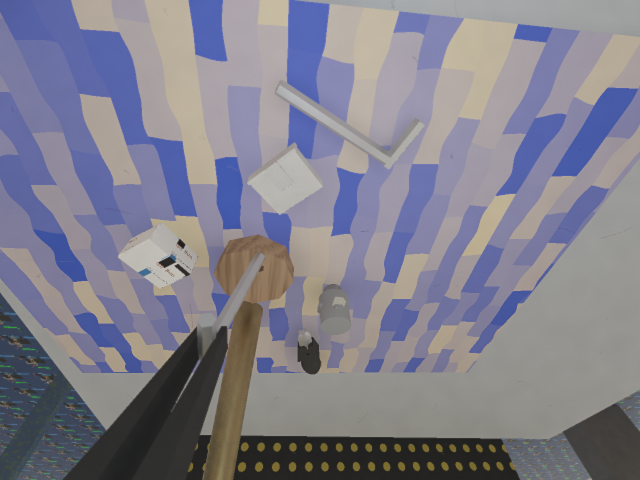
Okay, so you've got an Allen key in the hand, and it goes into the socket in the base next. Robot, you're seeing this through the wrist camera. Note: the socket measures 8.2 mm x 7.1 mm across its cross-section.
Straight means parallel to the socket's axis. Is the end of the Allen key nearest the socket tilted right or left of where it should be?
right

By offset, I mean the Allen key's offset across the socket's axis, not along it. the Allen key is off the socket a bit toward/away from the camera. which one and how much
toward, 12 mm
